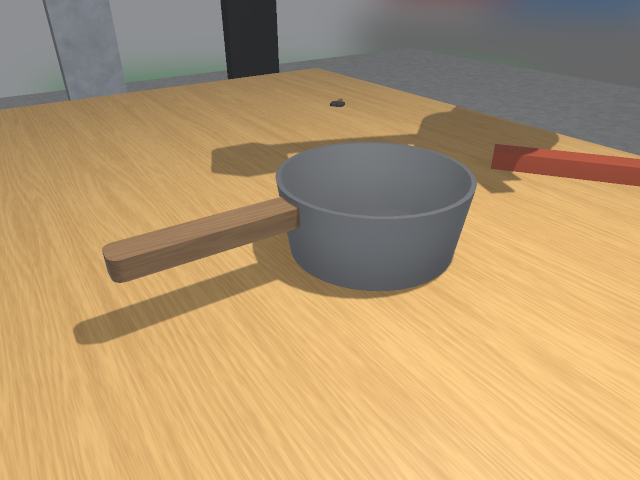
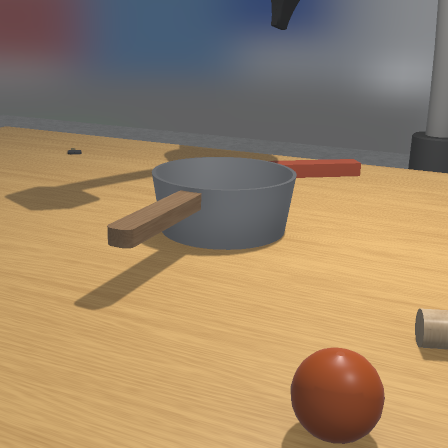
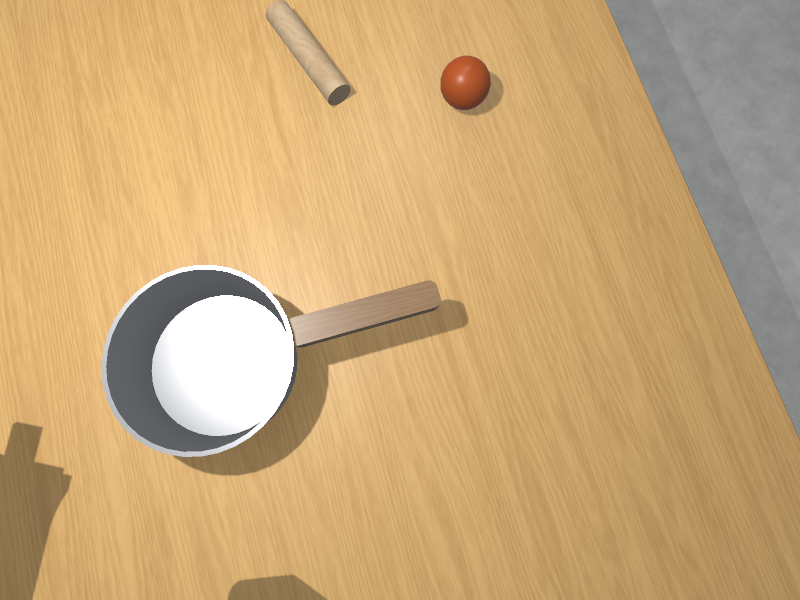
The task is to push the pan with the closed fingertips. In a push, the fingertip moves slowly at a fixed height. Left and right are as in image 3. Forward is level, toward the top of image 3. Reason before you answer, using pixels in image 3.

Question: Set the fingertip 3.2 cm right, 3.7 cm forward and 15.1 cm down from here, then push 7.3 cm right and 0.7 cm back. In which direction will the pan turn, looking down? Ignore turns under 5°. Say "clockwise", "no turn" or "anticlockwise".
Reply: Center of mass: (224, 359)
Path: (95, 347) to (190, 356)
Looking along the push, its line passes 0.1 cm right of the center of mass.
That leaves almost no lever to turn it.
Answer: no turn
